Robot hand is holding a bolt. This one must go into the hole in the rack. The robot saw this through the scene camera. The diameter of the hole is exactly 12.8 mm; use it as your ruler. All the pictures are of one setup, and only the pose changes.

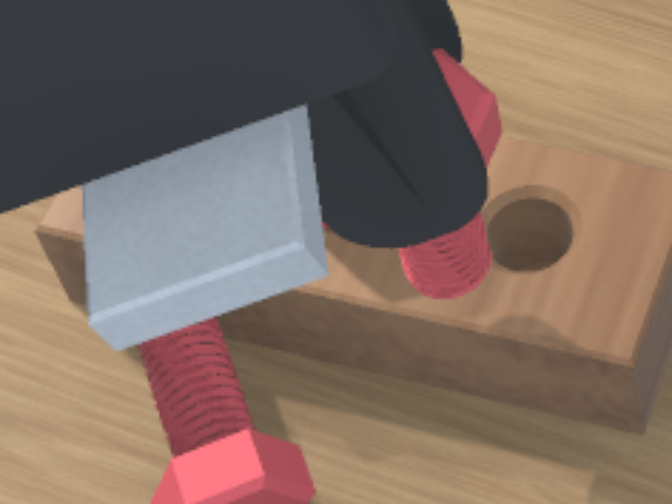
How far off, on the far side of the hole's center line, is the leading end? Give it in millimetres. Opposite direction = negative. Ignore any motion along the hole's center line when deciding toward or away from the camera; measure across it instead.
-10

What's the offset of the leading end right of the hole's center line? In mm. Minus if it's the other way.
-12
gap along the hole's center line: 12 mm

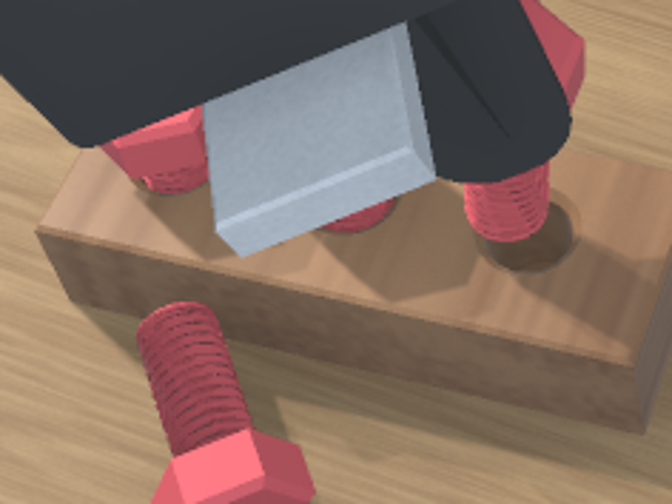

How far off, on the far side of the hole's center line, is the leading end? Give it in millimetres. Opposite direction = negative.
0

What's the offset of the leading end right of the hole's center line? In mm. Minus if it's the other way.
-2
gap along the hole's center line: 6 mm

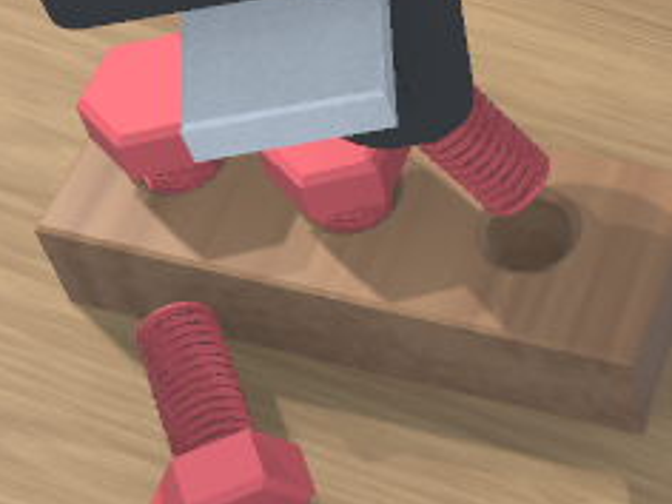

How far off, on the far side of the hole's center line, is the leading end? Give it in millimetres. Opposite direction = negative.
+4

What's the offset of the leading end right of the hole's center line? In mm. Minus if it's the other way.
0
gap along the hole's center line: 5 mm

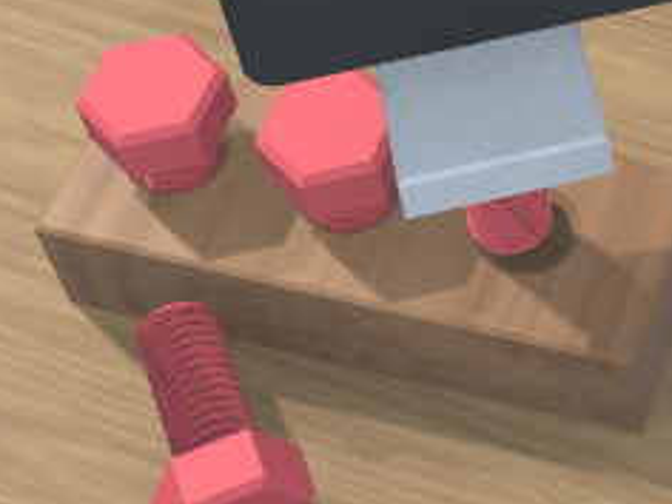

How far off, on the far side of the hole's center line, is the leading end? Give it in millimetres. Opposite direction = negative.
0

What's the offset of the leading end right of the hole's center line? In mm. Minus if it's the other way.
-2
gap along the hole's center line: 3 mm
